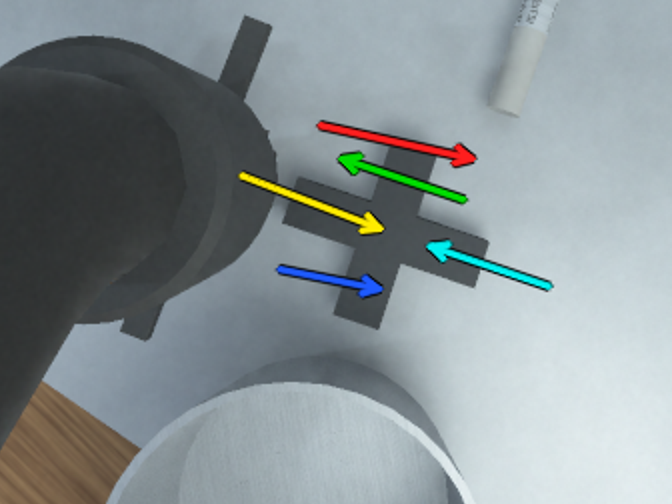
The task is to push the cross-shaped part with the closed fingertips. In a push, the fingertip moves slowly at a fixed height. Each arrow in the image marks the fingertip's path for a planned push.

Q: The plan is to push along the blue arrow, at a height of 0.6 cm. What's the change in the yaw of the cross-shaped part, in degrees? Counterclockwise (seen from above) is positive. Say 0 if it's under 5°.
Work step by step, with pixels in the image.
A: The push goes from (280, 269) to (379, 289).
In the image, it goes mostly right.
The center of mass is at (386, 231).
The push's line passes below the center of mass.
Pushing right, below the center of mass, turns it counterclockwise.
Answer: 25
